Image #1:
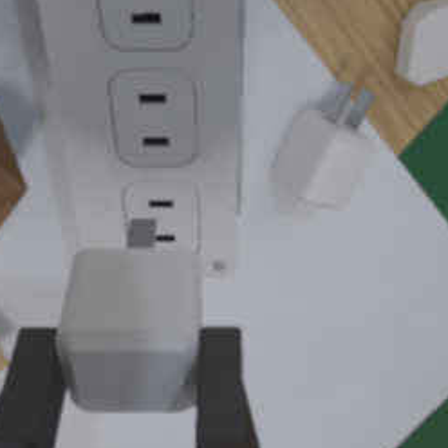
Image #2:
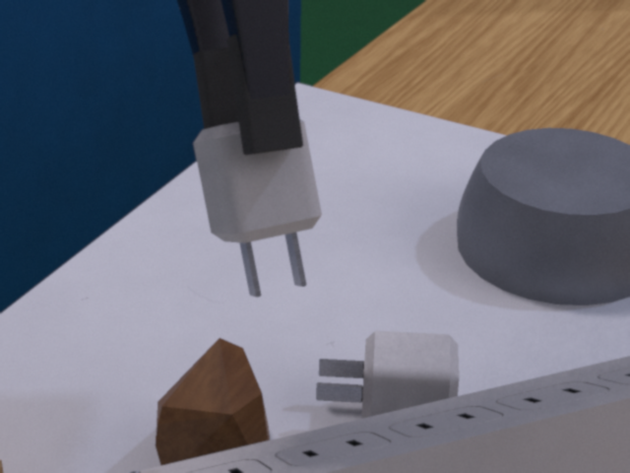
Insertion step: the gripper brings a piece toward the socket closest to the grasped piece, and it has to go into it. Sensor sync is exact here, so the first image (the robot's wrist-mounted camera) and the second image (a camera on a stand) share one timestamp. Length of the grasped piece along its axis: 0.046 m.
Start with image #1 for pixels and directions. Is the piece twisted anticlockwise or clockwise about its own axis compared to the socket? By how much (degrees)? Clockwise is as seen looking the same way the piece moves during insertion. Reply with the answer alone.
0 degrees
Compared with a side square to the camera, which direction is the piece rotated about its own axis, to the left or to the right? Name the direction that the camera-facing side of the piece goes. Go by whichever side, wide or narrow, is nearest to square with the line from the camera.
Left
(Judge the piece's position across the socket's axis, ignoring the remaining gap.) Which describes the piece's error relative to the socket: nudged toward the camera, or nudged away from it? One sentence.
It's nudged away from the camera.
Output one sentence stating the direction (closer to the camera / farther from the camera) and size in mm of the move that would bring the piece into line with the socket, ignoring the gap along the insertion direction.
Move it 7.7 mm closer to the camera.
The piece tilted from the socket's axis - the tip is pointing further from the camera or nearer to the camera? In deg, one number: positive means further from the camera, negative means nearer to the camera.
-2
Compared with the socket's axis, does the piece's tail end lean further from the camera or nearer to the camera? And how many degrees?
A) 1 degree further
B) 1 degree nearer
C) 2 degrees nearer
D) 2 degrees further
D
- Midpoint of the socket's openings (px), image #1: (154, 120)
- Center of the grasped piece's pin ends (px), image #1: (146, 241)
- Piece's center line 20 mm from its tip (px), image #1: (139, 297)
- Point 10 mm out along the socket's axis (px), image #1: (151, 139)
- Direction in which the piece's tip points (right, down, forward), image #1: [0.00, -0.75, 0.66]
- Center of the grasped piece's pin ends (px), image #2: (278, 291)
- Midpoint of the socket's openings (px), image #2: (332, 448)
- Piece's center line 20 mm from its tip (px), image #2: (264, 217)
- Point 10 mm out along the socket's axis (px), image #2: (326, 412)
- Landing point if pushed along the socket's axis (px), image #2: (305, 455)
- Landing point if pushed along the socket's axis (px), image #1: (157, 146)
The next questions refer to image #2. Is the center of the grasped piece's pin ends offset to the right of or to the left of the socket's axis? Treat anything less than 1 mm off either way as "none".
Left
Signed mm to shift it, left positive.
-7.5 mm
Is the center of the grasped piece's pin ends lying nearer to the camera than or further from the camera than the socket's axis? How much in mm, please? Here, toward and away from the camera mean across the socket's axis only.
2.5 mm nearer
